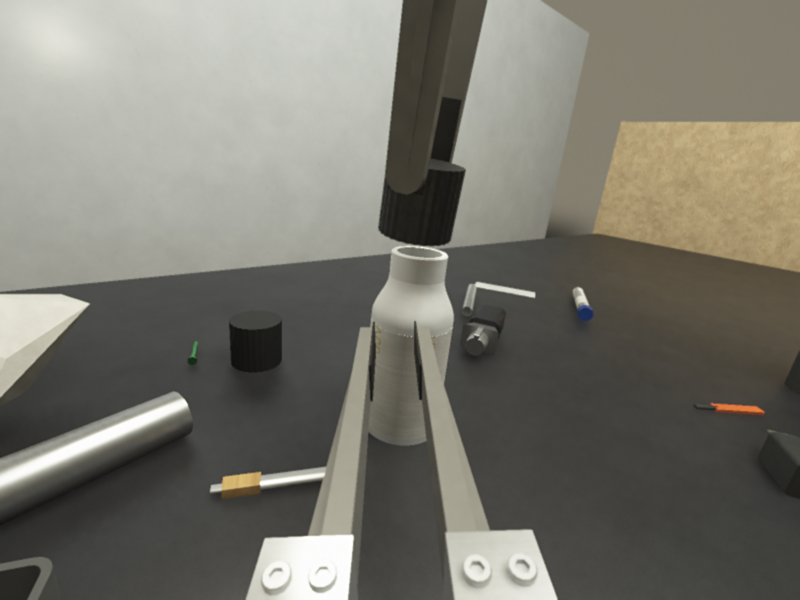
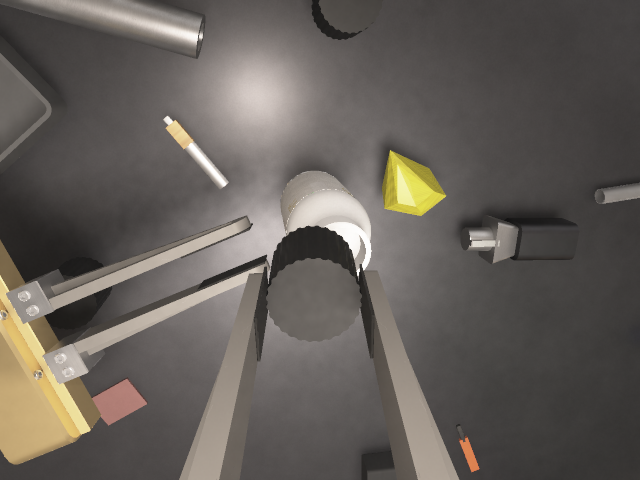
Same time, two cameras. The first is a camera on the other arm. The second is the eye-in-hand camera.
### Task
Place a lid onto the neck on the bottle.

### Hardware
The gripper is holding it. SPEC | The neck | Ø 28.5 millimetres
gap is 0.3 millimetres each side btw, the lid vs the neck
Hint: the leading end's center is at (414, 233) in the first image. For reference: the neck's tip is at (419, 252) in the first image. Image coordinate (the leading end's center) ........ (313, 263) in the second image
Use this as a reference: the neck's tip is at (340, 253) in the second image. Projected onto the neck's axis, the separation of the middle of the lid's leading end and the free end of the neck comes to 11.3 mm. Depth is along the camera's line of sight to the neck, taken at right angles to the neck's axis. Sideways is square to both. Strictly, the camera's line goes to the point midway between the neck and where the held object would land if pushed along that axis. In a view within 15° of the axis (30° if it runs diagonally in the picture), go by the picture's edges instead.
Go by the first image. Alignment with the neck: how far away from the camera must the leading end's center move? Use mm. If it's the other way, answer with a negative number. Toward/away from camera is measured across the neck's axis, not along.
13
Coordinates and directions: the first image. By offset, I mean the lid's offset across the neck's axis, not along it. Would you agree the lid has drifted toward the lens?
Yes
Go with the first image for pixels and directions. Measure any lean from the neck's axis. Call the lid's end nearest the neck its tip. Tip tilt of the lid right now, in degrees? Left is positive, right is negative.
+3°
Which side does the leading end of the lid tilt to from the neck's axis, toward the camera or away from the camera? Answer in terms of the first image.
away
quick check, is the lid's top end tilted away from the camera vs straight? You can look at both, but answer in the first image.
no
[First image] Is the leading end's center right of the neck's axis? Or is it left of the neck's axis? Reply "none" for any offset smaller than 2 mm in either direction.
left
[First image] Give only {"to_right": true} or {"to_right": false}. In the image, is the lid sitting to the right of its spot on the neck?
{"to_right": false}
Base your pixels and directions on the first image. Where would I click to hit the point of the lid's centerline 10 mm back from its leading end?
(418, 212)
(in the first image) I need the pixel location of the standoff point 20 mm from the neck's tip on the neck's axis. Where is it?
(424, 212)
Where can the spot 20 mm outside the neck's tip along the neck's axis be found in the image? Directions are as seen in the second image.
(348, 268)
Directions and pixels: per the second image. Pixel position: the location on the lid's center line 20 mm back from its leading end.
(313, 286)
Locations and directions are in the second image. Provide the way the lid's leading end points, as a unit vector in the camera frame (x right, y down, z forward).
[-0.02, -0.38, 0.93]
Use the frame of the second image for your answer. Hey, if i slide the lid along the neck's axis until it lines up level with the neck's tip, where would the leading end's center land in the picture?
(310, 255)
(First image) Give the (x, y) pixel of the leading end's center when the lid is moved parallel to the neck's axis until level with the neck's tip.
(411, 257)
